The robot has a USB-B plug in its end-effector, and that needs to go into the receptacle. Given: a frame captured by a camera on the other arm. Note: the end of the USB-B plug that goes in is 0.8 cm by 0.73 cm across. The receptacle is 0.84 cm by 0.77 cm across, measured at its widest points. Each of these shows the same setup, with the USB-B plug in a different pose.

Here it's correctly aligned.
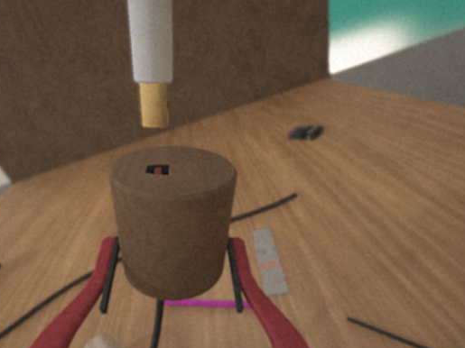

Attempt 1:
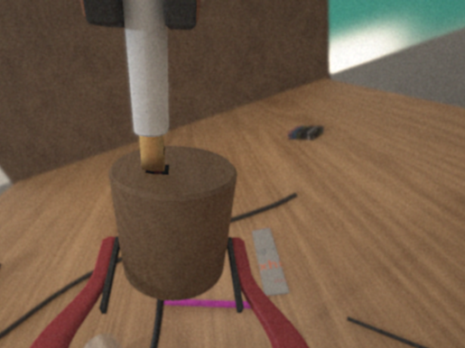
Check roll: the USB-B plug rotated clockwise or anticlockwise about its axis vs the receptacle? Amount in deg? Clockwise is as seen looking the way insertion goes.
0°
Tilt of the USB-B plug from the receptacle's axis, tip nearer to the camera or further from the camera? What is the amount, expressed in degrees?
0°
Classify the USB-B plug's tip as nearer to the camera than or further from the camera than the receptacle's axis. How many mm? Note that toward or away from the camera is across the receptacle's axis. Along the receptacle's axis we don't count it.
further, 0.8 mm
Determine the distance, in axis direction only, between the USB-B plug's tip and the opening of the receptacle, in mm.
0.7 mm
